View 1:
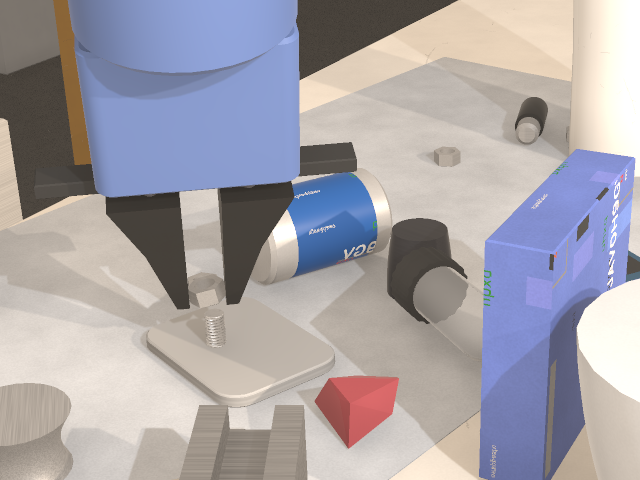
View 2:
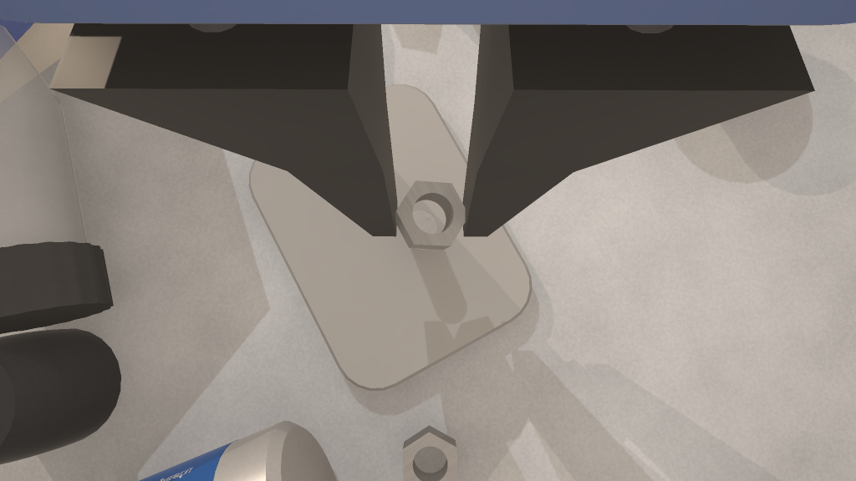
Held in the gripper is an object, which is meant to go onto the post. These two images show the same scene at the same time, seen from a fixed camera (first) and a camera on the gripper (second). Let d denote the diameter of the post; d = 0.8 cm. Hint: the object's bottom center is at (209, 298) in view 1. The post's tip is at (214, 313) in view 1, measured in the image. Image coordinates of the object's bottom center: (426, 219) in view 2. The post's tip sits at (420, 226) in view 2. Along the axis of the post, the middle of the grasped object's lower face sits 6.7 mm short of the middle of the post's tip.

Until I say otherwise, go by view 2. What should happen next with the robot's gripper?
Tilt the object's tail end 11.0° to the left, pivoting on its bottom. Shift the object 1 mm to the left and 1 mm toward the bottom of the picture. Then slide it straight on.
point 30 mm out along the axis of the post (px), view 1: (208, 243)
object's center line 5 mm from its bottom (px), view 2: (431, 214)
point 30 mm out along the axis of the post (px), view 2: (417, 197)
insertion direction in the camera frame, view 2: [0.00, 0.13, 0.99]
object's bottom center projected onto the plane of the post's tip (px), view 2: (427, 224)
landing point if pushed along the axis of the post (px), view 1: (210, 314)
